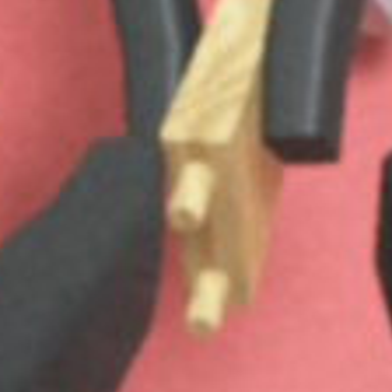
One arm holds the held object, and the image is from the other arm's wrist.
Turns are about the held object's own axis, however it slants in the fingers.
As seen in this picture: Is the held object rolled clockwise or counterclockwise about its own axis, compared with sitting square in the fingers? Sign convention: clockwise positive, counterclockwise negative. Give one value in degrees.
8
